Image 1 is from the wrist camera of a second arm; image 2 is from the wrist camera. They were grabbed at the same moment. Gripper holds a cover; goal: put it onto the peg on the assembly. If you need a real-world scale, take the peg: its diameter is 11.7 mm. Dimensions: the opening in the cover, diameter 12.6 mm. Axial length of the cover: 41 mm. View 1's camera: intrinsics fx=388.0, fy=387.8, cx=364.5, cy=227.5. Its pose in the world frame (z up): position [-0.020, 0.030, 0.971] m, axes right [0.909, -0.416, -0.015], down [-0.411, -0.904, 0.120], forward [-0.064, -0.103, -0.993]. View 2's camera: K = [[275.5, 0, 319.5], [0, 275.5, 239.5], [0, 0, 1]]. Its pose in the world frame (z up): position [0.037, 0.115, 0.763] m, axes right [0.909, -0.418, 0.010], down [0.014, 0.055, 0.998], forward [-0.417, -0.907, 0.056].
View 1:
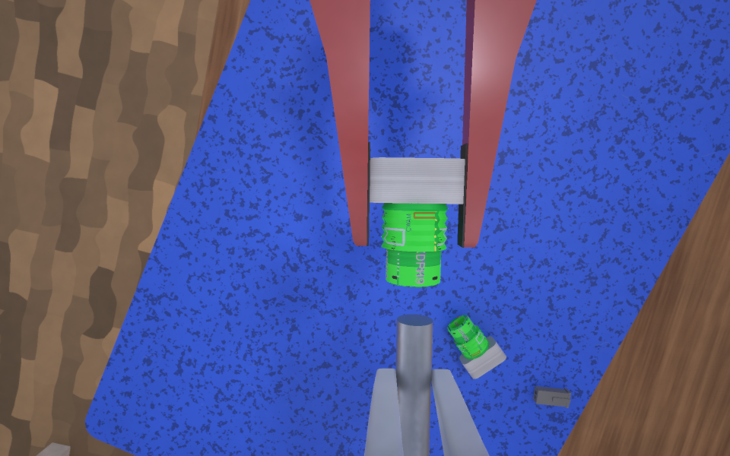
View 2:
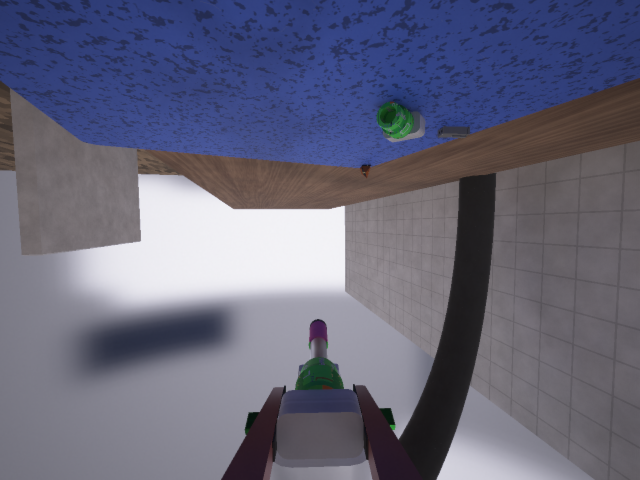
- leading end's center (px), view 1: (412, 280)
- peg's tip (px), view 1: (414, 319)
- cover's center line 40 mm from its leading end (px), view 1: (415, 164)
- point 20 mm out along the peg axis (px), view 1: (416, 258)
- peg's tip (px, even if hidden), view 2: (318, 384)
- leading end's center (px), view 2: (319, 375)
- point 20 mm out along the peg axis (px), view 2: (319, 407)
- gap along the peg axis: 10 mm
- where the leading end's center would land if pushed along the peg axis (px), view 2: (319, 365)
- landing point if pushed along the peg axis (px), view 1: (412, 309)
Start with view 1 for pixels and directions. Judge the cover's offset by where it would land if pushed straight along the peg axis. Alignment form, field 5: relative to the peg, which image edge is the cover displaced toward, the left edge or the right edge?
Left edge
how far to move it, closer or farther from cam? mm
closer, 10 mm
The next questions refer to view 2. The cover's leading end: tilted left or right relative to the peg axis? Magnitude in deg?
0°
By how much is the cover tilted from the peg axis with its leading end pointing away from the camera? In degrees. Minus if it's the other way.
0
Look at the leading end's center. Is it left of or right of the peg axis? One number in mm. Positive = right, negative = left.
0
